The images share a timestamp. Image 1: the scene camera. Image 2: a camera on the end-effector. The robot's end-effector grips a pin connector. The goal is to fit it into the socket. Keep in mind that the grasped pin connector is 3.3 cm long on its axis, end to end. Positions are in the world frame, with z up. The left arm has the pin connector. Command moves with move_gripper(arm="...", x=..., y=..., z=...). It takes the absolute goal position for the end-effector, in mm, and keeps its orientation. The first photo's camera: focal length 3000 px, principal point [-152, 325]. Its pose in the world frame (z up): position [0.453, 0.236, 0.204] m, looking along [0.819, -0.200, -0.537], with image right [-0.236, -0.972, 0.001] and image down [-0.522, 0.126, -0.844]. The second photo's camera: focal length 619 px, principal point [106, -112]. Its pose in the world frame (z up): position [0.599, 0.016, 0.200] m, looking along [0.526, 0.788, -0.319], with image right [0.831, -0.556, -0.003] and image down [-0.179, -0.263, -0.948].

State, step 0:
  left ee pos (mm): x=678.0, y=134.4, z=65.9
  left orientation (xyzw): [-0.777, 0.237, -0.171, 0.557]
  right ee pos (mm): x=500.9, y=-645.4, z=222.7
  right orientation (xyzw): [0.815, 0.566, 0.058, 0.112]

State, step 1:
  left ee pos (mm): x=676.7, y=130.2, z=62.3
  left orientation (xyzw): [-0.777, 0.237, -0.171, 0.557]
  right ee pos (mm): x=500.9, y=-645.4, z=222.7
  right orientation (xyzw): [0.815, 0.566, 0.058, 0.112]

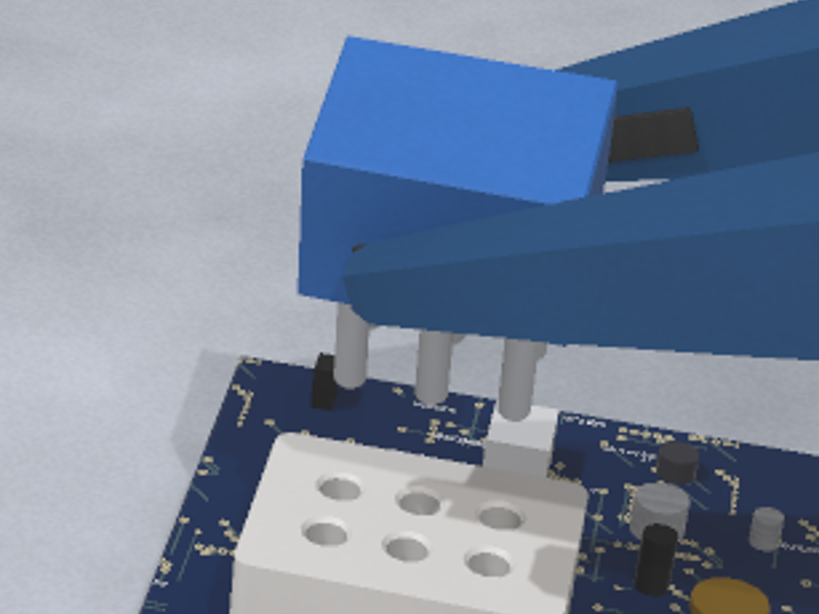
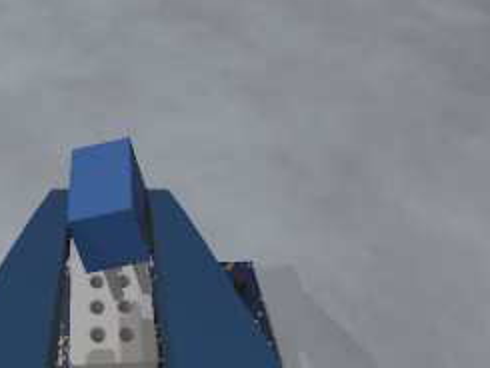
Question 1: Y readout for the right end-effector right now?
-645.4
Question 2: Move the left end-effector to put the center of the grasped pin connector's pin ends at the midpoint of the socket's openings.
move_gripper(arm="left", x=671.9, y=133.3, z=46.9)
